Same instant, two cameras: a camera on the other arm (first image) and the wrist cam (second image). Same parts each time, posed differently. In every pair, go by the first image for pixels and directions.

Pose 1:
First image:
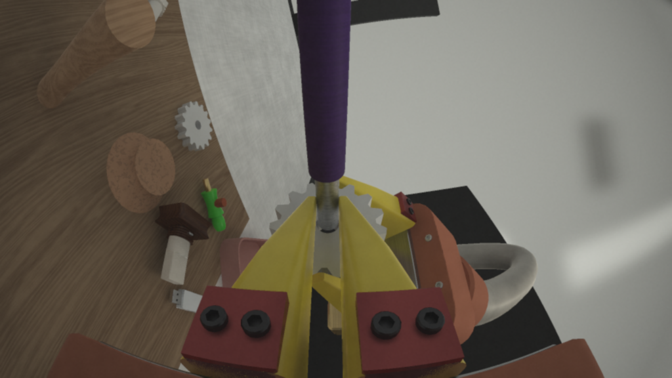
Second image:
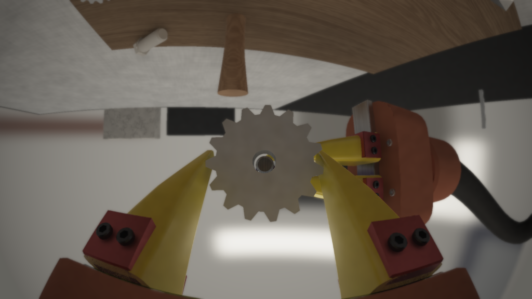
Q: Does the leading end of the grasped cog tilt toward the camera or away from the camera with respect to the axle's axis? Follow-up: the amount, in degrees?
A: 0°
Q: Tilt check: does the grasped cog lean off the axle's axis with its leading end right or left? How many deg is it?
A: 0°
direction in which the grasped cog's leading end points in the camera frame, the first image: [0.01, -0.68, -0.74]

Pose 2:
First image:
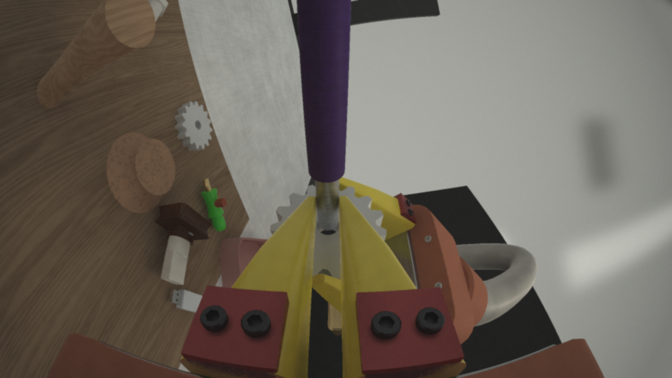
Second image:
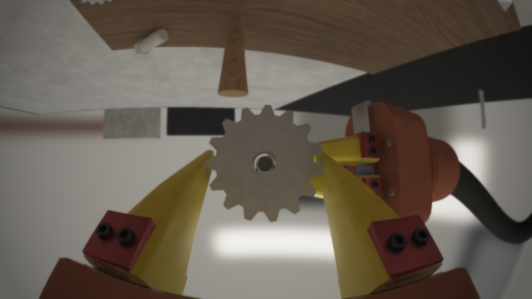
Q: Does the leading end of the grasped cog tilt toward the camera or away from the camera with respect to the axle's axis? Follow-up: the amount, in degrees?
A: 0°
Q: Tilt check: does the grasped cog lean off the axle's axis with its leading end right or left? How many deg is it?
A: 0°
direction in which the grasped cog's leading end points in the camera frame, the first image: [0.01, -0.68, -0.74]

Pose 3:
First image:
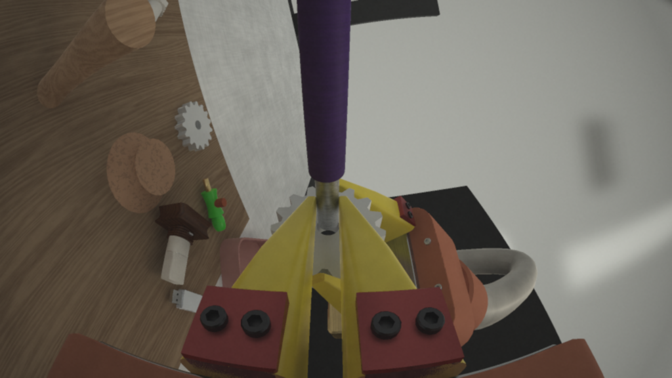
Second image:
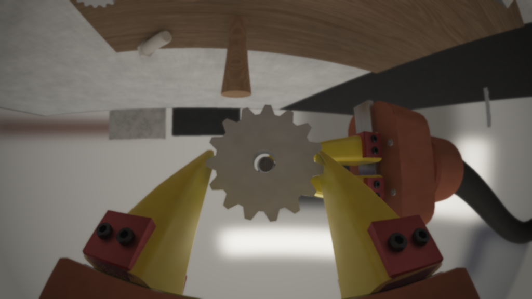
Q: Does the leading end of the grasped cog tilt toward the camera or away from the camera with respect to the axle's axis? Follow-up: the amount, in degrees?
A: 1° away
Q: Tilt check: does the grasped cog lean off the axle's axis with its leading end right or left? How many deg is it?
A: 1° right
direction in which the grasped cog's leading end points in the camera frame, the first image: [0.02, -0.69, -0.72]

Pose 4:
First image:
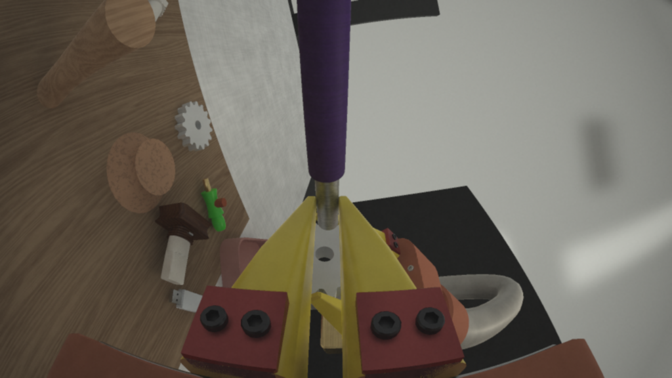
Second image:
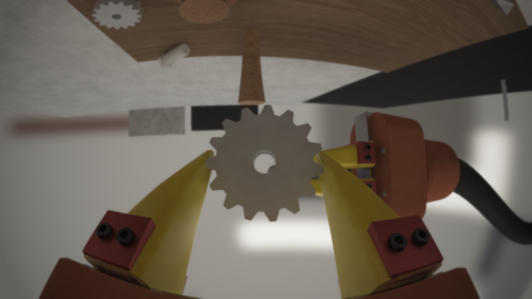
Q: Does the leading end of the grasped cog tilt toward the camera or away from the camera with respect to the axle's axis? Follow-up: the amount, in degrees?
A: 7° away
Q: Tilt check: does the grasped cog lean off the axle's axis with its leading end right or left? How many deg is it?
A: 3° right
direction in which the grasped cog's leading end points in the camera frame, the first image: [0.04, -0.76, -0.65]
